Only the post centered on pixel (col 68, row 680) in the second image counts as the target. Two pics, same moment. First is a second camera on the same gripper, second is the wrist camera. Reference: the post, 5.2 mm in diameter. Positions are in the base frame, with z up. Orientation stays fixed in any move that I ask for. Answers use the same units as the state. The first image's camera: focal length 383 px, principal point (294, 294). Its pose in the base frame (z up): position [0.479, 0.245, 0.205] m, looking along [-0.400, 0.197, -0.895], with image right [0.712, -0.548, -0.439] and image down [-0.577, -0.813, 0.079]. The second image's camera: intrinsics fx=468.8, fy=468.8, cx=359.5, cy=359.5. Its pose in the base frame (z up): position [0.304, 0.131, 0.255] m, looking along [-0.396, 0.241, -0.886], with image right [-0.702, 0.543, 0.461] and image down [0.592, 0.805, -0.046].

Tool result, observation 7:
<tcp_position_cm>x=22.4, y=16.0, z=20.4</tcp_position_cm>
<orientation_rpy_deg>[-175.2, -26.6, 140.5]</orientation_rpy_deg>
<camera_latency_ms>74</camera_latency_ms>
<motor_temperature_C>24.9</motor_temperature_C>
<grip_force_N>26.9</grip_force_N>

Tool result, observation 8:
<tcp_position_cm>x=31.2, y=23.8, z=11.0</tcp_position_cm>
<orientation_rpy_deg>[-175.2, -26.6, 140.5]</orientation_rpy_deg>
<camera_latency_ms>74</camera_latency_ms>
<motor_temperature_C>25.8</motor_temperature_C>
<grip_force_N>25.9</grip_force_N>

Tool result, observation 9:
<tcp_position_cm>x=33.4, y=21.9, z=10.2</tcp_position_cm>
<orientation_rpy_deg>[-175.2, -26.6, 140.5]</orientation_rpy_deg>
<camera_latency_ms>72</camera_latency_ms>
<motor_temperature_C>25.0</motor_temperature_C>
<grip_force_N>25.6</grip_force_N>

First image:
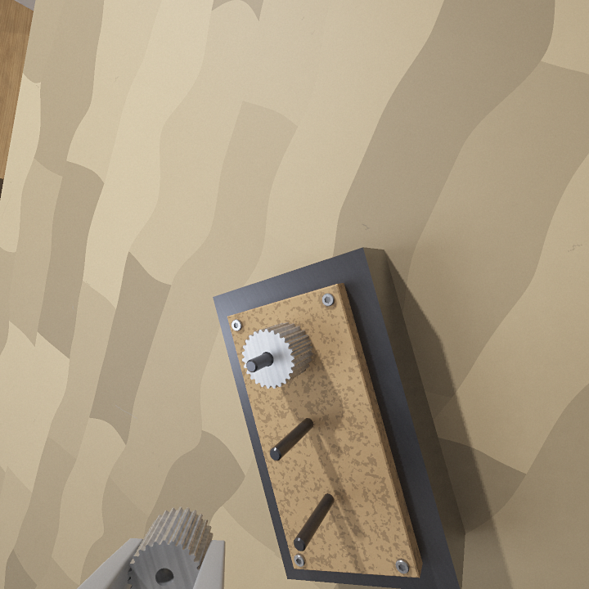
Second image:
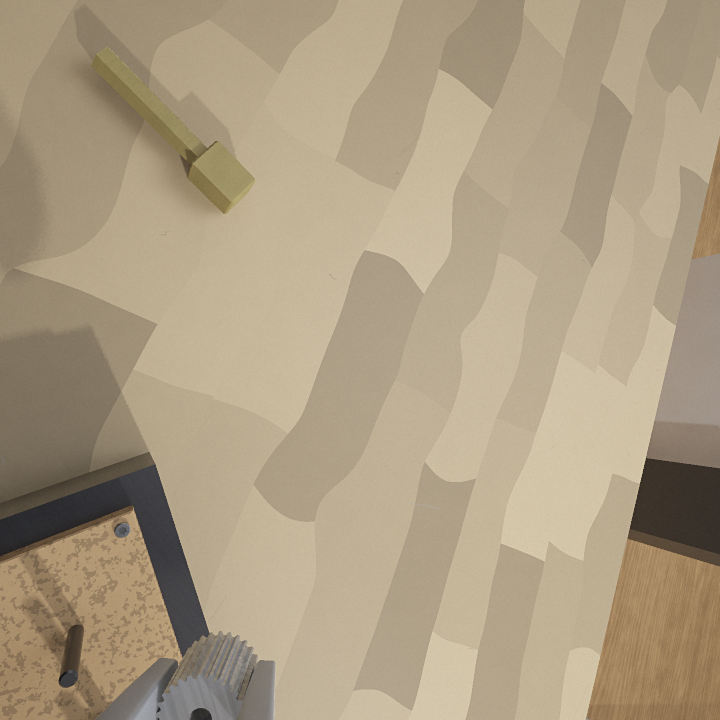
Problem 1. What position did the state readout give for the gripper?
x=33.4, y=21.9, z=10.2
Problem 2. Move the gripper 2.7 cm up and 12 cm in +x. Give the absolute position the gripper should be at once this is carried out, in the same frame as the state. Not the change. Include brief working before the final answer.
Now at x=33.4, y=21.9, z=10.2
Move by x=12.0, y=0.0, z=2.7
x: 33.4 + 12.0 = 45.4
y: 21.9 + 0.0 = 21.9
z: 10.2 + 2.7 = 12.9
Answer: x=45.4, y=21.9, z=12.9
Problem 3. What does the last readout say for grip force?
25.6 N
